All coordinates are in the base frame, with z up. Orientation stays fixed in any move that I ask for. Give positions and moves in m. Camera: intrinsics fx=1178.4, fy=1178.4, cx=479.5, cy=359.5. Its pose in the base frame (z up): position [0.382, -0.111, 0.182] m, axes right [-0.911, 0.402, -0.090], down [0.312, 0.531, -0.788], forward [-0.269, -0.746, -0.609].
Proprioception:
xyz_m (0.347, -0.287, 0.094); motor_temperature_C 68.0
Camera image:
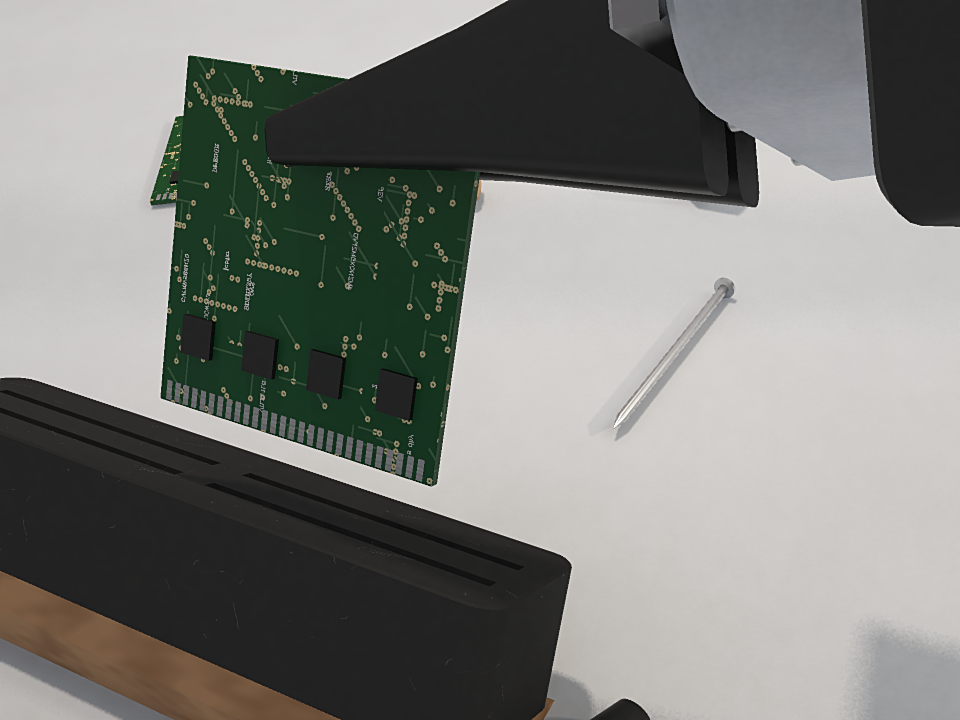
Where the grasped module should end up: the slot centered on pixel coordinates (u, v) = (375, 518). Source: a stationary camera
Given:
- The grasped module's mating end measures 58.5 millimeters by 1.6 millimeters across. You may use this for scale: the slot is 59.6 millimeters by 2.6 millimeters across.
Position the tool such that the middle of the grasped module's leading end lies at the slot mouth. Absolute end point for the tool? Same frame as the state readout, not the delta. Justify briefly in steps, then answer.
Now at (0.347, -0.287, 0.094)
Move by (-0.011, 0.005, -0.020)
x: 0.347 - 0.011 = 0.336
y: -0.287 + 0.005 = -0.282
z: 0.094 - 0.020 = 0.074
Final answer: (0.336, -0.282, 0.074)

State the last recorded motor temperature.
68.0 C

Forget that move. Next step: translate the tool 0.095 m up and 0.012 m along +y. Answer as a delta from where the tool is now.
(0.000, 0.012, 0.095)
